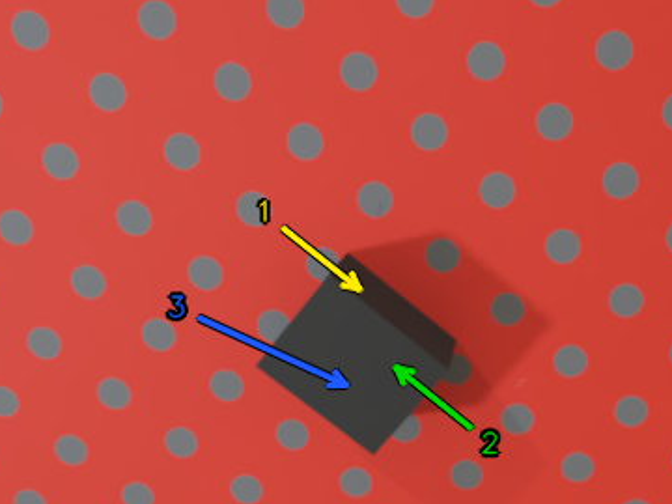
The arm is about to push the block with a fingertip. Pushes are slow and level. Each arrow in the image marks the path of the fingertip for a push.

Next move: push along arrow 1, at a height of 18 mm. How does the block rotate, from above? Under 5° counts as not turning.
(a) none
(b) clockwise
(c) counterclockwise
b

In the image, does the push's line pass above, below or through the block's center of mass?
Above it

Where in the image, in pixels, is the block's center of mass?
[360, 352]

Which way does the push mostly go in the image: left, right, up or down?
right

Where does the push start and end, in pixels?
From [283, 228] to [359, 288]
